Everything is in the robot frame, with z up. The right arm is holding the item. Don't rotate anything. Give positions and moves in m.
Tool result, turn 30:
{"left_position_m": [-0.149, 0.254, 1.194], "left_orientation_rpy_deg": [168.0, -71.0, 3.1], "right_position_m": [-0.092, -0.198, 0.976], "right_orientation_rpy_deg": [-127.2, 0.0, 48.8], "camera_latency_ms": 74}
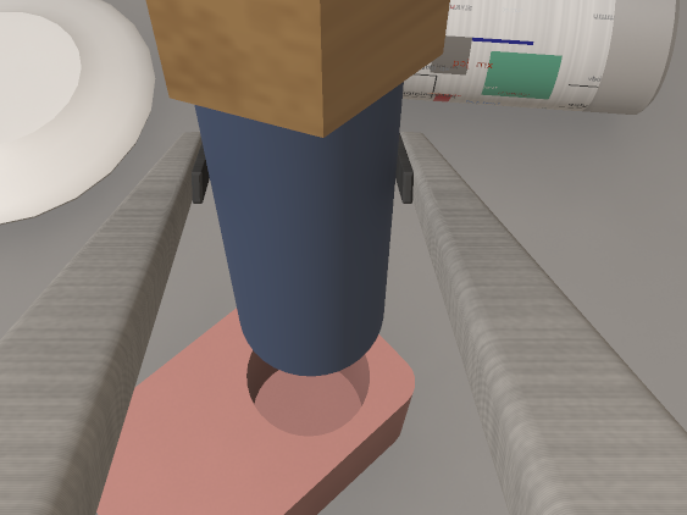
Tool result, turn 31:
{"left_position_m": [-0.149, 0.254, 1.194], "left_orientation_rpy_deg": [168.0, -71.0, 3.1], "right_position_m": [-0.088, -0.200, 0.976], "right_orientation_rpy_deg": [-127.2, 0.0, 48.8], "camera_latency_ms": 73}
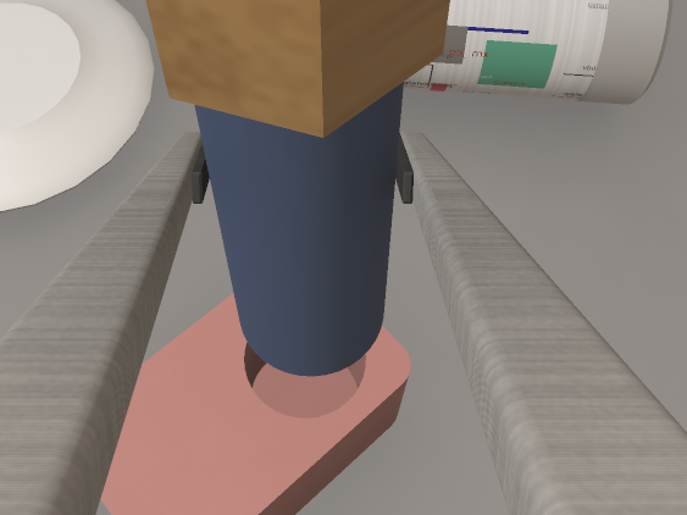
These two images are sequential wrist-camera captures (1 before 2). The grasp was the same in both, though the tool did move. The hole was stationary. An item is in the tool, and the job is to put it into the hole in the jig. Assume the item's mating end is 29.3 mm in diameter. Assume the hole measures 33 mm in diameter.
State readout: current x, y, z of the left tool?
[-0.149, 0.254, 1.194]

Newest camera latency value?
73 ms

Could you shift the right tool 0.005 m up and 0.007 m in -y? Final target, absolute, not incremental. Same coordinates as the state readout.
[-0.088, -0.207, 0.981]
